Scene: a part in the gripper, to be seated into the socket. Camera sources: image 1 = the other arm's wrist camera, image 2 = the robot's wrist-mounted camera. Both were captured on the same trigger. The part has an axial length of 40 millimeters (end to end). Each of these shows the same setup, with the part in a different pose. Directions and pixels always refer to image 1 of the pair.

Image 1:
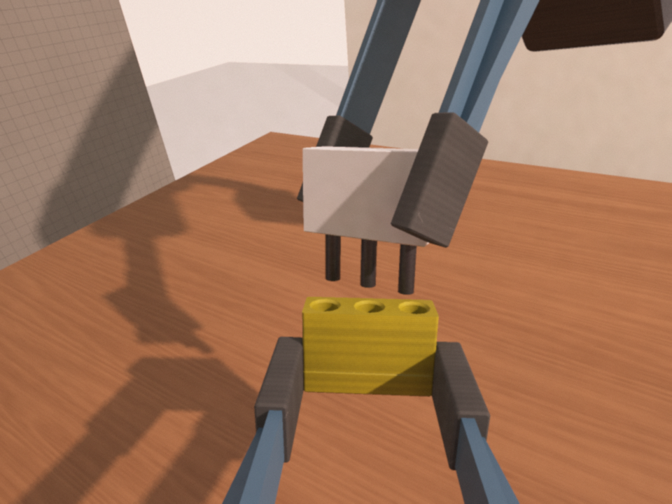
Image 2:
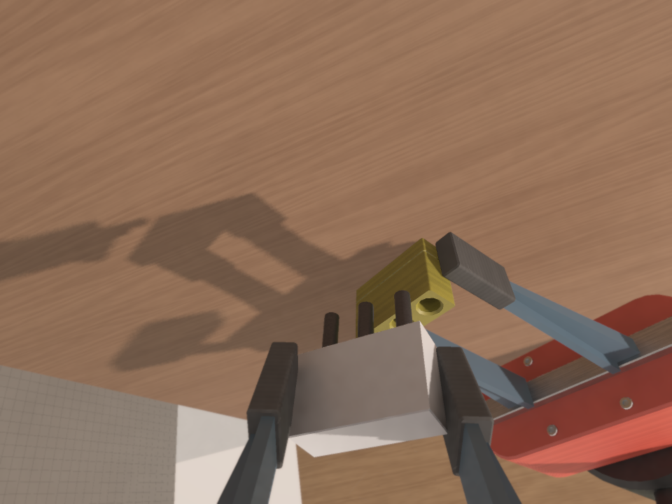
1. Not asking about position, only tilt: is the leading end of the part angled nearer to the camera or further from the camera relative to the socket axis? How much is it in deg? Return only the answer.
0°

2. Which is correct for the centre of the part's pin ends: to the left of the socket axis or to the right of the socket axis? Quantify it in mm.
0.6 mm left

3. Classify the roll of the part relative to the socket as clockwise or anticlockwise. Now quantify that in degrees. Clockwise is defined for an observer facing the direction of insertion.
24° clockwise

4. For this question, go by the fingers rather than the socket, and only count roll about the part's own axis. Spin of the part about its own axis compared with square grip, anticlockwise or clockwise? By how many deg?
28° anticlockwise

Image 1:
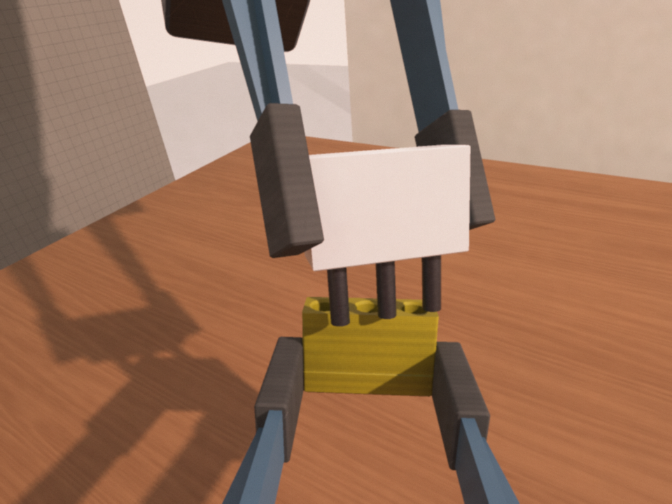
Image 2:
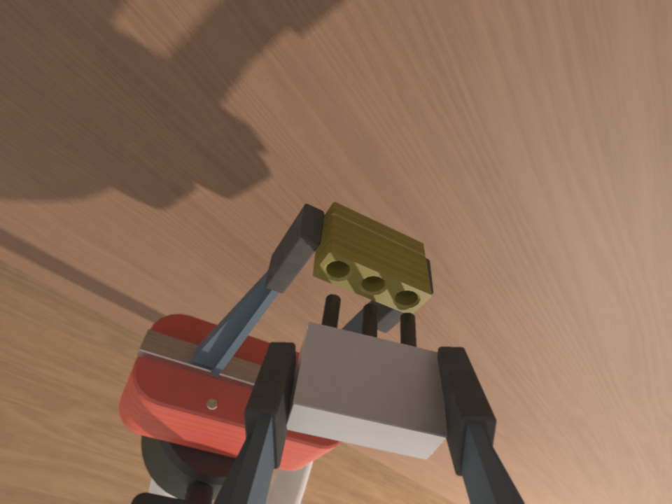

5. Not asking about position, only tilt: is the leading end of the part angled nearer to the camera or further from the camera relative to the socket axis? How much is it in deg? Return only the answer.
1° nearer

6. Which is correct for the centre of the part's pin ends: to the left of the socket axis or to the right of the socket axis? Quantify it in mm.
4.6 mm right

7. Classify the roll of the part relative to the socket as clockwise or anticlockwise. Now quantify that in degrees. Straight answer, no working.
15° anticlockwise

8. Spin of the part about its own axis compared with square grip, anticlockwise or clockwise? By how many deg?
14° clockwise

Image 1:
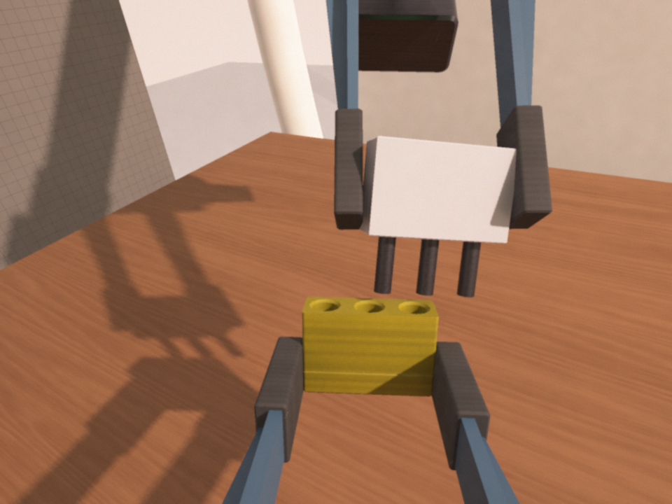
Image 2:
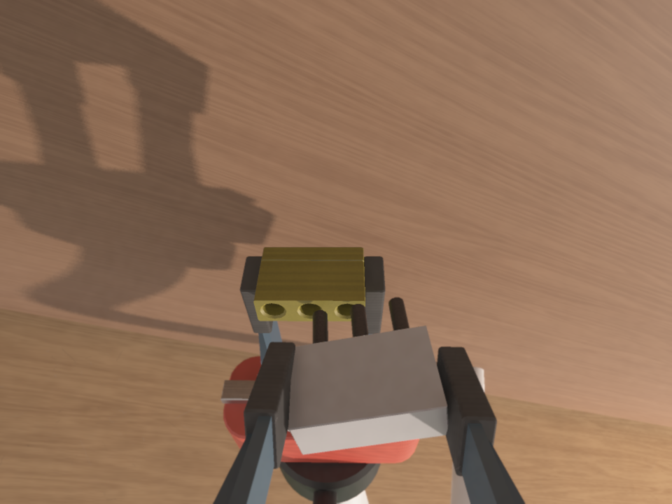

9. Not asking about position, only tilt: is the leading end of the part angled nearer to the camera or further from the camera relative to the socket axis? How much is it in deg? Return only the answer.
8° nearer

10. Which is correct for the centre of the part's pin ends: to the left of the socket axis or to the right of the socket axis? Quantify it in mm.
14.7 mm right

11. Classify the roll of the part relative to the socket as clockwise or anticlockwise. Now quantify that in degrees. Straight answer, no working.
10° anticlockwise

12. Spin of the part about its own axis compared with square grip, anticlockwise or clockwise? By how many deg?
11° anticlockwise

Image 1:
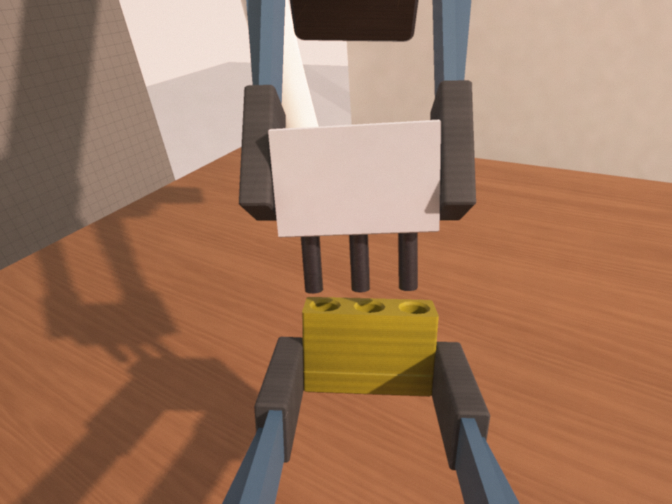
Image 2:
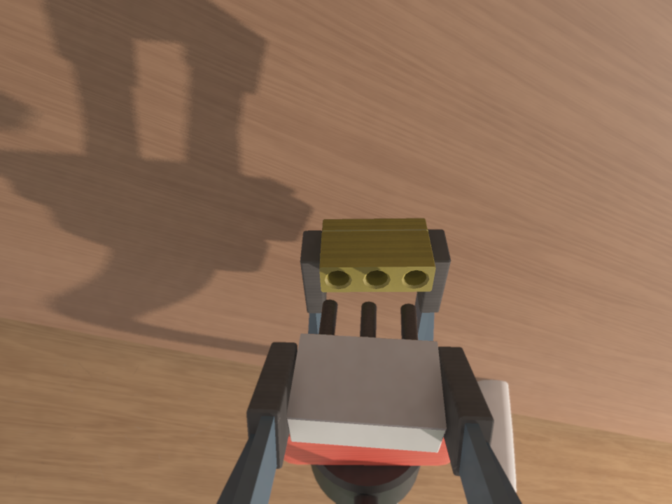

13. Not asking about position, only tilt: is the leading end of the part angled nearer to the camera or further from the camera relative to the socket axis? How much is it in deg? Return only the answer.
0°

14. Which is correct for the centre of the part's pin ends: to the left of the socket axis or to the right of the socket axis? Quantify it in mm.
2.4 mm left

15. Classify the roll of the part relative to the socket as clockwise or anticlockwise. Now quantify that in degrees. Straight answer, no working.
1° clockwise

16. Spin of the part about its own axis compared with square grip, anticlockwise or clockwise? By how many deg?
0°

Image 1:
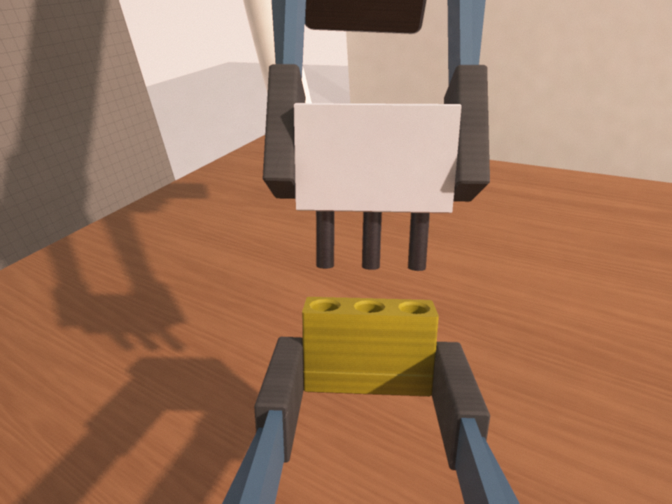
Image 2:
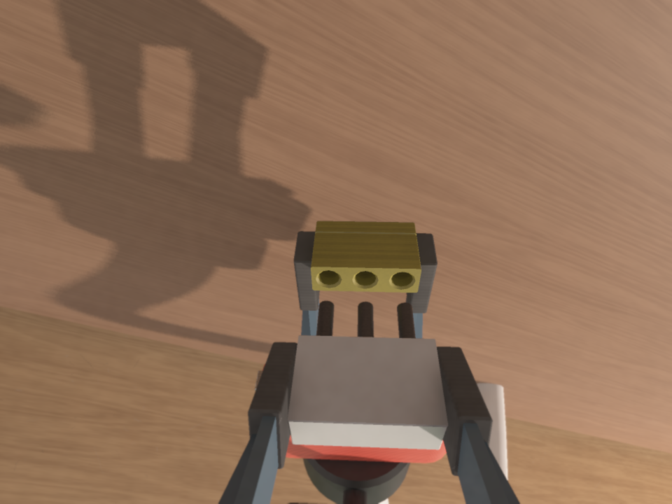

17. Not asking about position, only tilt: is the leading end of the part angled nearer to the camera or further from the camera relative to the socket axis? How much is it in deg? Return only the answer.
0°

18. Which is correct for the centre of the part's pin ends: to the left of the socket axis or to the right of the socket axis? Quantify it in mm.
0.0 mm

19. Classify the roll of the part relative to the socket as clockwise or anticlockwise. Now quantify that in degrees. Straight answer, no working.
0°

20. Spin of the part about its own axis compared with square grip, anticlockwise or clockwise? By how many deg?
0°
